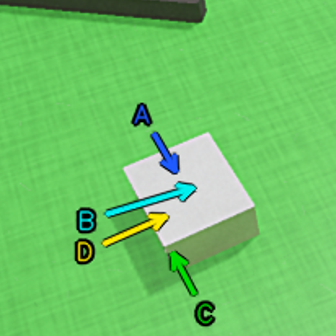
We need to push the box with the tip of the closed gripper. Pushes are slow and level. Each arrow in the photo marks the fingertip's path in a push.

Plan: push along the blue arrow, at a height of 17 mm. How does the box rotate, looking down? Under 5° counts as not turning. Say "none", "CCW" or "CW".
none

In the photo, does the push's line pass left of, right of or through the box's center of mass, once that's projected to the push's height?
Through it

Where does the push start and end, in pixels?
From (154, 134) to (175, 170)
